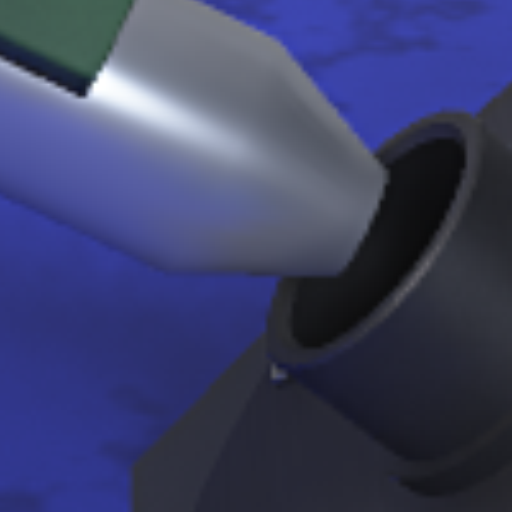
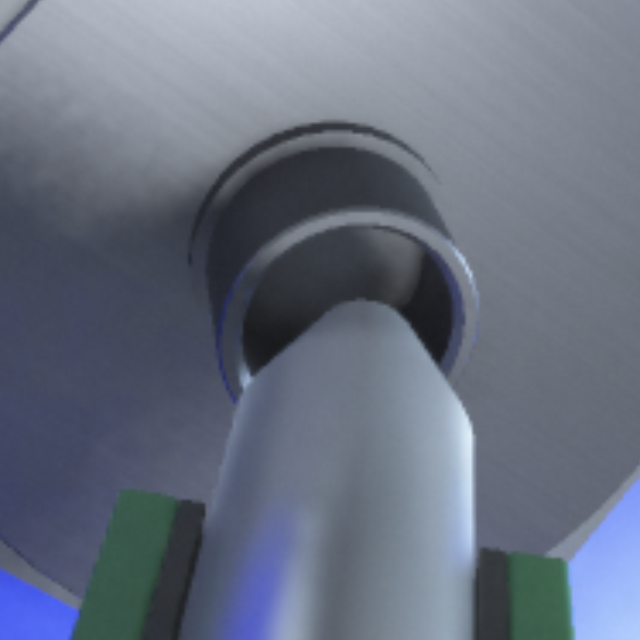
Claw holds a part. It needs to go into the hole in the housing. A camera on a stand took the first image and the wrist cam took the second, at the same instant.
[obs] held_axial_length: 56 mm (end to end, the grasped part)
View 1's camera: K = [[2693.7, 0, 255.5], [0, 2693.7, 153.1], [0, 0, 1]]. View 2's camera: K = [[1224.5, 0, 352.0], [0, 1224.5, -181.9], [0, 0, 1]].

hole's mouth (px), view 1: (368, 235)
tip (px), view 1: (360, 223)
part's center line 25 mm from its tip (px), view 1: (134, 115)
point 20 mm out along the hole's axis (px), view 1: (219, 118)
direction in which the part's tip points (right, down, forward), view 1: [0.90, 0.43, 0.09]
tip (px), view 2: (364, 341)
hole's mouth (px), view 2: (351, 333)
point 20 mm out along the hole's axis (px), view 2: (388, 445)
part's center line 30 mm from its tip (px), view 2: (337, 561)
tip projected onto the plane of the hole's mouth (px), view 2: (361, 332)
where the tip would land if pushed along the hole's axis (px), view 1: (375, 234)
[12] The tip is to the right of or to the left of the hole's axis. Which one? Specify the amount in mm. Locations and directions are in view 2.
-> right, 1 mm
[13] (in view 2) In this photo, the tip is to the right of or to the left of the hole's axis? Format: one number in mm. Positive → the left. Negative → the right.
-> -1
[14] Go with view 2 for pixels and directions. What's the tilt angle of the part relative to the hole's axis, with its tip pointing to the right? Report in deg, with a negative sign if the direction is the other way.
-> 18
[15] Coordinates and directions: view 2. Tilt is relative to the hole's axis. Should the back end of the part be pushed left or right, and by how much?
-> Right, 18°
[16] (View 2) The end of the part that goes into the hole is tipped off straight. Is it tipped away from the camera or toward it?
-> toward
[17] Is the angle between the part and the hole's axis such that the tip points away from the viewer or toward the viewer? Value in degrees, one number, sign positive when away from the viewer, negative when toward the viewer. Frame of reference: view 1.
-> -13
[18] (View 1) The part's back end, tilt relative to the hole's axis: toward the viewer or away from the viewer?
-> away
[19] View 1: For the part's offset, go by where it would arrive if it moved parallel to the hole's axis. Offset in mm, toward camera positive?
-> 1 mm
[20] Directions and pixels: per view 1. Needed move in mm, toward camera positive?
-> -1 mm
